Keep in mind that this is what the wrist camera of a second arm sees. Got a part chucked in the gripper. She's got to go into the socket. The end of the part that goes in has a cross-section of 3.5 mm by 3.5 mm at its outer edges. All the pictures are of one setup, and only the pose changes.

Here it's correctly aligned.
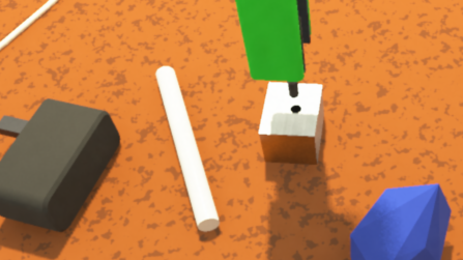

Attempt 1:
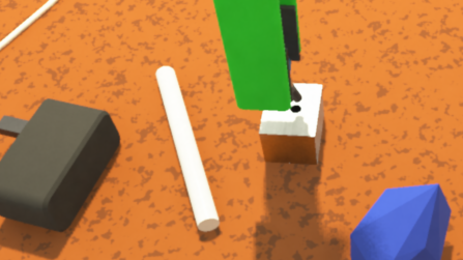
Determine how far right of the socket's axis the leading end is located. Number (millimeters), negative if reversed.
1.2

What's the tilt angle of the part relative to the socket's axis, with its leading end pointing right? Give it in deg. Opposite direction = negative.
18
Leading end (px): [297, 98]

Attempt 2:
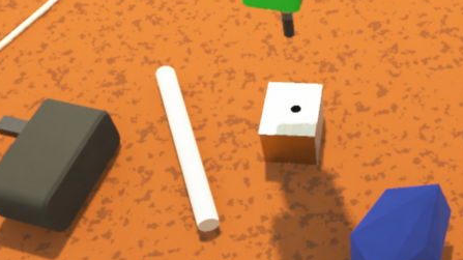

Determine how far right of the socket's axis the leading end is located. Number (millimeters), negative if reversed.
0.9

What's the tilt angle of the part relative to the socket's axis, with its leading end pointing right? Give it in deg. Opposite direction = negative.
0
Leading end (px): [289, 34]

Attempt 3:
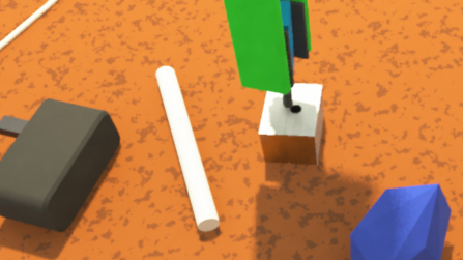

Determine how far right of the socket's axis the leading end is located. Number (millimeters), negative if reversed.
-2.6

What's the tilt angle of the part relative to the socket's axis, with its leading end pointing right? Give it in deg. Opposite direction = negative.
-2
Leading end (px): [288, 104]

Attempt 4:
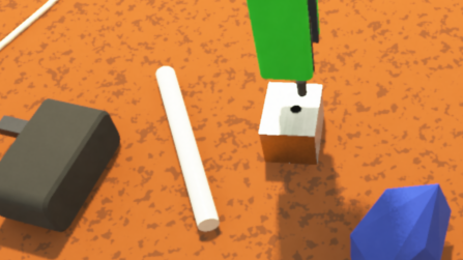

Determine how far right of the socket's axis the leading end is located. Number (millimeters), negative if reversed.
3.0

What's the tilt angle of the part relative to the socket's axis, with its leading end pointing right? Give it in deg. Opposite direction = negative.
0
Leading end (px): [302, 93]
